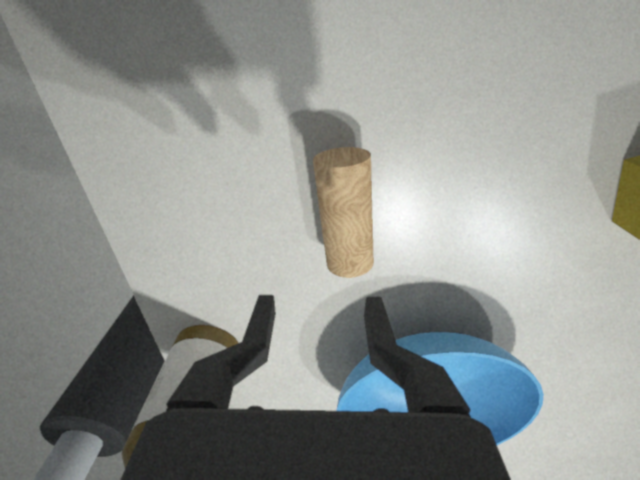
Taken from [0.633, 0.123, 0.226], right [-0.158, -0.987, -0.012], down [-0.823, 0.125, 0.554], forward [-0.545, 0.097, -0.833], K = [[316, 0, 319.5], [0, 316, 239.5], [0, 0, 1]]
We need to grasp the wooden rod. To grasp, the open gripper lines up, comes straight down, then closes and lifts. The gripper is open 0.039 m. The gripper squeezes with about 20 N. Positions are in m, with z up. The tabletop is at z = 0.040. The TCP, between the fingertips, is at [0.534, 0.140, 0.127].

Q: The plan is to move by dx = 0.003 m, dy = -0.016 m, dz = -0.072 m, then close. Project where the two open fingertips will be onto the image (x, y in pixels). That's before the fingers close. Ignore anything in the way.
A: [314, 214] and [378, 215]

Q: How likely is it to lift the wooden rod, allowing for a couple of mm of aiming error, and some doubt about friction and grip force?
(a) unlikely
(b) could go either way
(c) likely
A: c

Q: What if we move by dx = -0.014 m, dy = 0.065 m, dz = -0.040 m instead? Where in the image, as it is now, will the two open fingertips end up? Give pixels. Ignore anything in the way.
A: [180, 285] and [247, 286]
